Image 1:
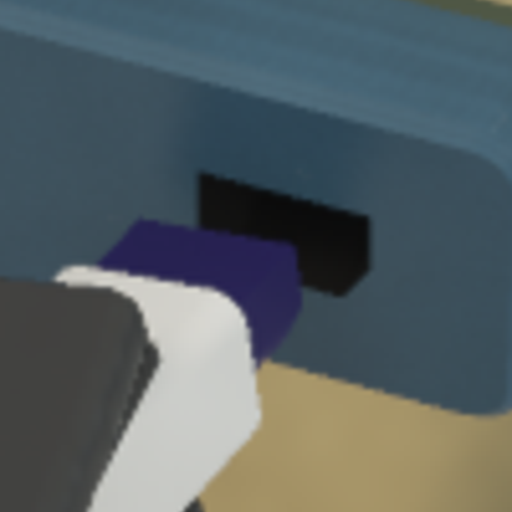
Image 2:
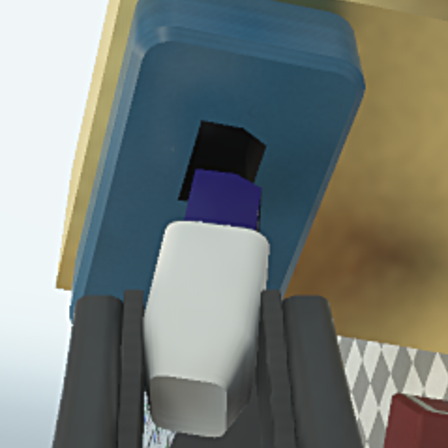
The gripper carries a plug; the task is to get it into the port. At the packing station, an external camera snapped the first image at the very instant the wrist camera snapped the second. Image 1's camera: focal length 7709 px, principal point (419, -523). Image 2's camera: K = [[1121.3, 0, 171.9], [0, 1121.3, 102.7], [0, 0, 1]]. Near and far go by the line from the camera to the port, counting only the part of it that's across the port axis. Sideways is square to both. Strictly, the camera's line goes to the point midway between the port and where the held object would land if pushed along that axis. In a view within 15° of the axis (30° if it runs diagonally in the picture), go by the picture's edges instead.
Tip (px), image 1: (225, 279)
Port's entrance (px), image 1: (283, 238)
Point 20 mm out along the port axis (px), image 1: (191, 411)
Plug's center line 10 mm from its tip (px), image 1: (163, 346)
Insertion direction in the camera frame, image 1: [0.34, -0.59, 0.74]
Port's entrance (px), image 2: (223, 167)
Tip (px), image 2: (228, 207)
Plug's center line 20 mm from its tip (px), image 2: (204, 325)
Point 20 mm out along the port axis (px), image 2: (226, 269)
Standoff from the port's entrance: 0.0045 m
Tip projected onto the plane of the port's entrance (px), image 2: (227, 185)
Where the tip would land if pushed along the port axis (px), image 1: (245, 240)
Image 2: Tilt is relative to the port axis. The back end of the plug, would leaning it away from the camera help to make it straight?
No
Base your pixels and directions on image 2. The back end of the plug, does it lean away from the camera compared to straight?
Yes
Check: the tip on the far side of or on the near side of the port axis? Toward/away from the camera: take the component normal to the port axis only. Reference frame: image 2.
Far side
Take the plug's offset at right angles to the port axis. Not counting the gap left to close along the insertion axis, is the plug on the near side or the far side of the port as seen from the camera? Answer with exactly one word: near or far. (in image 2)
far
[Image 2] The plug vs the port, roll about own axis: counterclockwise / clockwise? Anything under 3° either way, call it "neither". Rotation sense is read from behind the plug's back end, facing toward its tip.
Counterclockwise
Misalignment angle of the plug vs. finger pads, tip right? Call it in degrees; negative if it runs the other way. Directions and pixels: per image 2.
11
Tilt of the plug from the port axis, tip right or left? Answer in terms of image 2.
Right
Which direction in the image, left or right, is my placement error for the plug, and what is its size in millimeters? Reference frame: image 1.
Left, 2.5 mm
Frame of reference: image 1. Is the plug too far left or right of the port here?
left
